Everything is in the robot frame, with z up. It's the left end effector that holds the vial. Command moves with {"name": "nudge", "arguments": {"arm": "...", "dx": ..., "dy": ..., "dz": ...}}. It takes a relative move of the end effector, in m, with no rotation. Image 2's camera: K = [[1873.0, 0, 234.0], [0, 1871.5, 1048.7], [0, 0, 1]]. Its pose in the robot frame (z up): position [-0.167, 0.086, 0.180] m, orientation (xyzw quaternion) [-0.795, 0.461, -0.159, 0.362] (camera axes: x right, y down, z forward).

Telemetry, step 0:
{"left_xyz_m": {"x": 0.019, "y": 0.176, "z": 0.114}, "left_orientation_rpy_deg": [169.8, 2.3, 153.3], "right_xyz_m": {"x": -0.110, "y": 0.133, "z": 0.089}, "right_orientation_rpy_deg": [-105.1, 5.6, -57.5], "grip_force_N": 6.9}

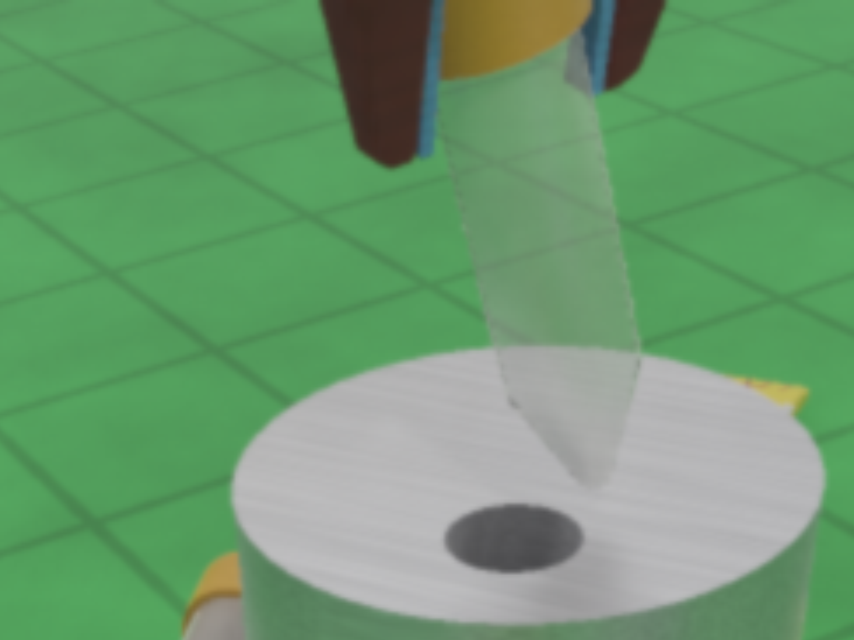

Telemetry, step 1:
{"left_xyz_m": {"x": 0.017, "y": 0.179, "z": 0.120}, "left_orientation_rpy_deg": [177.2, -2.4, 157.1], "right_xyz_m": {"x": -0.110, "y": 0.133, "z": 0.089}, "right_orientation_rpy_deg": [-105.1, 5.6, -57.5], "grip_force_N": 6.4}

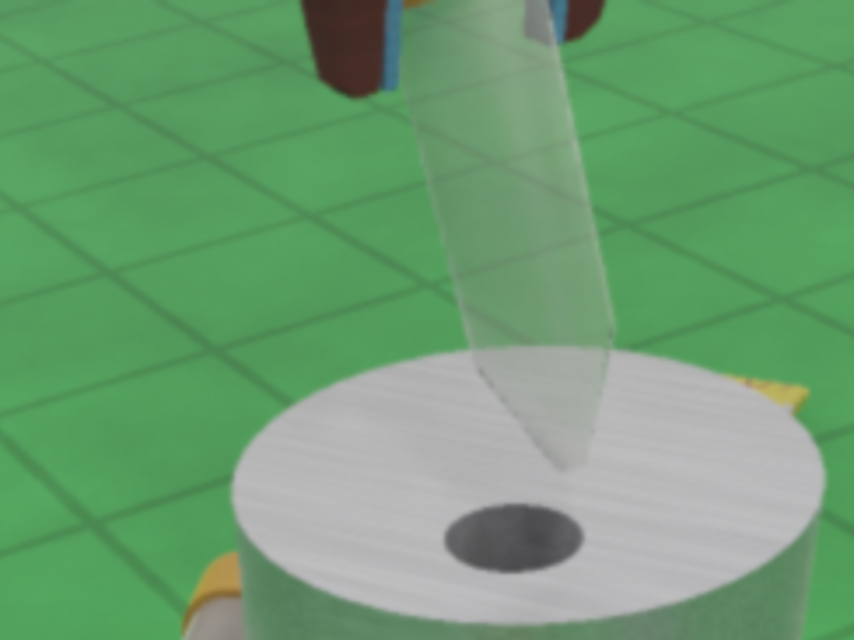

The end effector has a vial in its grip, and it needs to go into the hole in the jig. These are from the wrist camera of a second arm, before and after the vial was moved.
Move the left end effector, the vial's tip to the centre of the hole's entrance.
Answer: {"name": "nudge", "arguments": {"arm": "left", "dx": -0.001, "dy": 0.007, "dz": -0.011}}
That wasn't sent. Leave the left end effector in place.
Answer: {"name": "nudge", "arguments": {"arm": "left", "dx": 0.000, "dy": 0.000, "dz": 0.000}}
